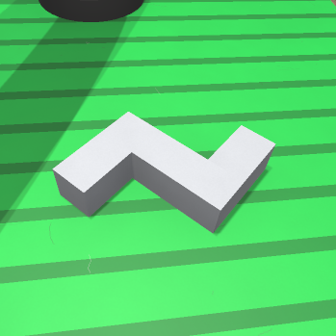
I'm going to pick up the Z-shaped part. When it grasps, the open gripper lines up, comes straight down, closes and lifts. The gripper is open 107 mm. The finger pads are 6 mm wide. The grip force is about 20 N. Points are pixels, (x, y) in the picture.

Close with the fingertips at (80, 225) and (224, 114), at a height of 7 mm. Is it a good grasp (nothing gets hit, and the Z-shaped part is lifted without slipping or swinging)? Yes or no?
Yes
